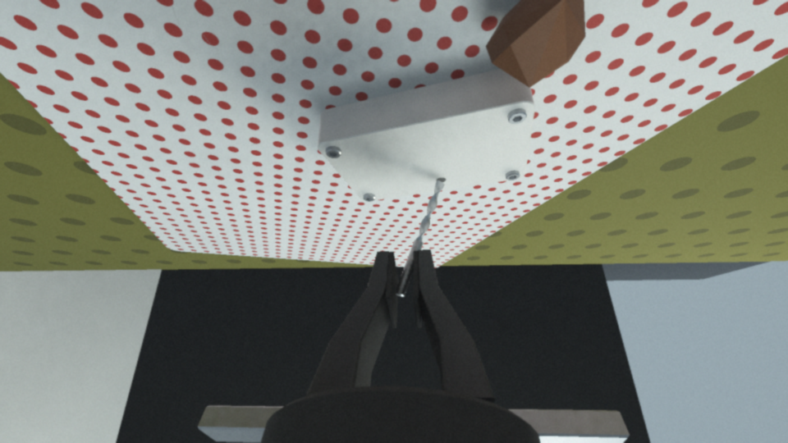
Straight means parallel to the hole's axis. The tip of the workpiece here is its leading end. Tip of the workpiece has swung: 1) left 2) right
2
